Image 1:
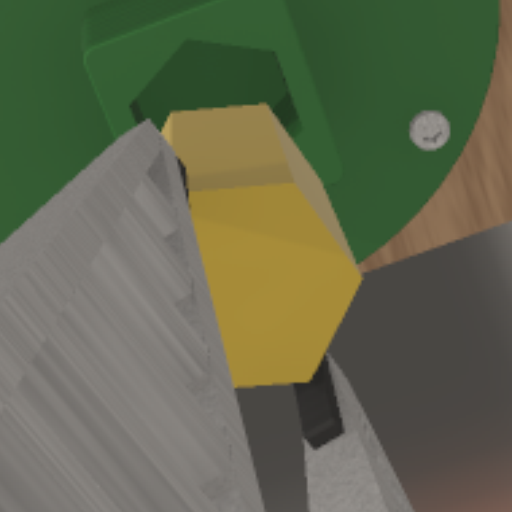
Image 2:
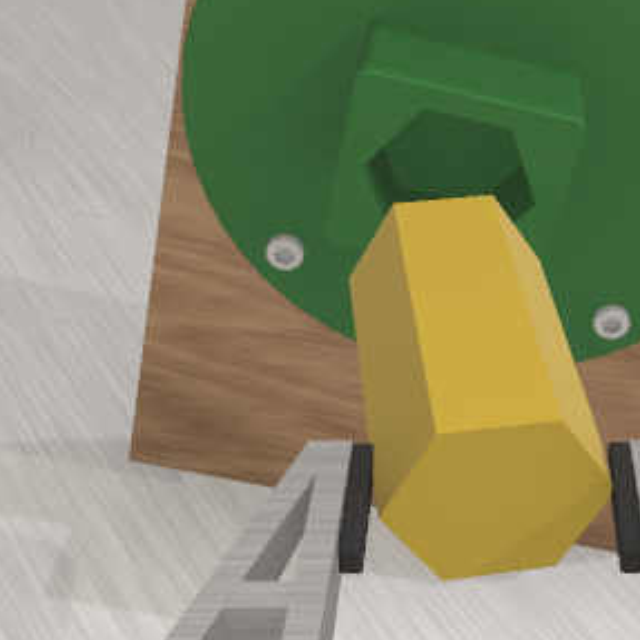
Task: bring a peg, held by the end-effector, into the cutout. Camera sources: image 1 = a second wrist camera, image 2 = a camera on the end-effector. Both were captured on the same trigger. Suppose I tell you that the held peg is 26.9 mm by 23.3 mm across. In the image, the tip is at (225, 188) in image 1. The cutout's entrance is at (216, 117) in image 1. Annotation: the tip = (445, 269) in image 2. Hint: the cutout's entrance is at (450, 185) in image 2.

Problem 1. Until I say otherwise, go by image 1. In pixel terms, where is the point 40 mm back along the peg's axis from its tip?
(239, 274)
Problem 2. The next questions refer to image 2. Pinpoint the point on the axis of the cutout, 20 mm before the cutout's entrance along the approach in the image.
(444, 253)
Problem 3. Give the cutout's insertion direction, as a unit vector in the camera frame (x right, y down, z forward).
[0.01, -0.55, 0.83]
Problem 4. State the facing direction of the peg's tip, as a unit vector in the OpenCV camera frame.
[-0.16, -0.58, 0.80]
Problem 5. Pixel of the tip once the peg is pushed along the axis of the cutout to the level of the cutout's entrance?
(451, 177)
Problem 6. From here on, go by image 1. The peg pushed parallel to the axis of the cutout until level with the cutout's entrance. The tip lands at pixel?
(207, 121)
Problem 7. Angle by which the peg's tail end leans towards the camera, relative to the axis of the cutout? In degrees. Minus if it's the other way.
10
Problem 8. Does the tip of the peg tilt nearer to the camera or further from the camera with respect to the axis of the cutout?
Further
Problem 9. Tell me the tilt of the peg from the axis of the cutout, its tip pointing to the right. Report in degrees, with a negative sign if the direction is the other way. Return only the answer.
1
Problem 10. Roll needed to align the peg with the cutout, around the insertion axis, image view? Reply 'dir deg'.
cw 14
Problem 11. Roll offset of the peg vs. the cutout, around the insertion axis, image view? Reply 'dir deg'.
ccw 14
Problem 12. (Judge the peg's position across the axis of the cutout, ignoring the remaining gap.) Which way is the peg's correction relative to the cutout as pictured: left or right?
Right
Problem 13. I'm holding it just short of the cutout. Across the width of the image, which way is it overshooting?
To the left.
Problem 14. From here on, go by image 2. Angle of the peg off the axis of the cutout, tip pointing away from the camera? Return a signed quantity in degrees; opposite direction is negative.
-1
